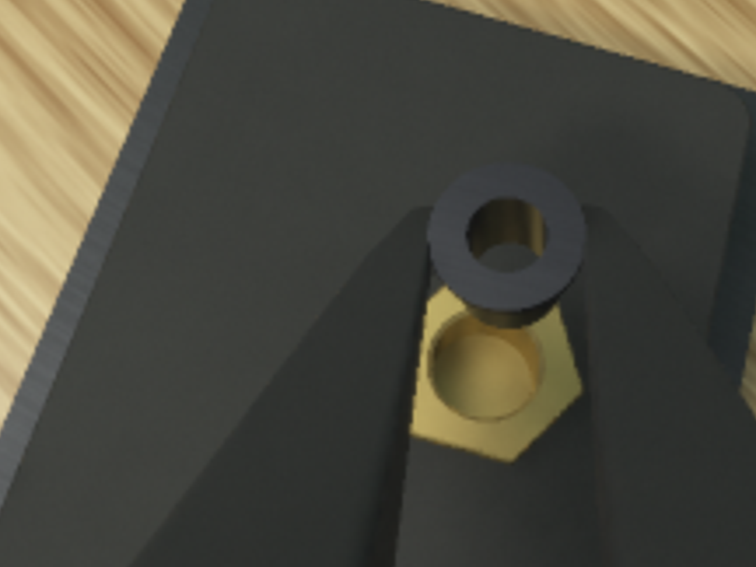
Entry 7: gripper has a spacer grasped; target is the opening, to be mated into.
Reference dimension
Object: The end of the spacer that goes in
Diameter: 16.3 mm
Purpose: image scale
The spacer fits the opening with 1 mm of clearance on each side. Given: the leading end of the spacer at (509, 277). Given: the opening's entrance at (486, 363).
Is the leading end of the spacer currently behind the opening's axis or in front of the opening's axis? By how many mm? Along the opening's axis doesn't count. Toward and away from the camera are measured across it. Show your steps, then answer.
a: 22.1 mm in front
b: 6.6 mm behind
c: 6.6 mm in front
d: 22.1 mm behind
Lower end at (509, 277), opening at (486, 363)
Gap along the axis ≈ 25.1 mm
Pushed straight in, it lands at (496, 326)
Its miss has a component of 37.9 px away from the viewer
Scale that way ≈ 5.7 px/mm
Offset = 37.9 / 5.7 = 6.6 mm
So: b
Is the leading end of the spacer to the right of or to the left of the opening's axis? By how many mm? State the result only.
0.0 mm
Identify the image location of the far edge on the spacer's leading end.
(522, 229)
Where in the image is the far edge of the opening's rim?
(499, 313)
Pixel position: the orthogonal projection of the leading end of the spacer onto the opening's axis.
(498, 318)
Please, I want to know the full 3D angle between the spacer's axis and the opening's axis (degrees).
6°
